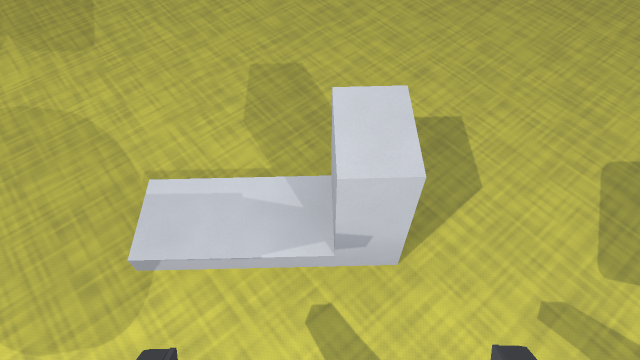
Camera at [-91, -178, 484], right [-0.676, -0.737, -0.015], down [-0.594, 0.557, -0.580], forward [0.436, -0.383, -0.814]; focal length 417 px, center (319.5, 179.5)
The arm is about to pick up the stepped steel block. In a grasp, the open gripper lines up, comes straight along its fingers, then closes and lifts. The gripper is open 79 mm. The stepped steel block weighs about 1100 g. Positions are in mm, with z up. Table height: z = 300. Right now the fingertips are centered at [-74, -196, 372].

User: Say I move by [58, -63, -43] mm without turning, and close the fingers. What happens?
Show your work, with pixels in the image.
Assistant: Open fingertips: [258, 180] and [431, 178]
Their height above the table: 29 mm
Way in: clear.
The fingers overlap it by 41 mm from their tips.
Width at the pads: 29 mm
Once gripped, the pads press on it head-on.
Weight: about 1100 g
Center of mass: [320, 197]
The pads can hold that.
Answer: It's held firmly, and lifts cleanly.

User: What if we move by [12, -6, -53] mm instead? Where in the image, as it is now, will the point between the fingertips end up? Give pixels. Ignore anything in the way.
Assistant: [321, 352]
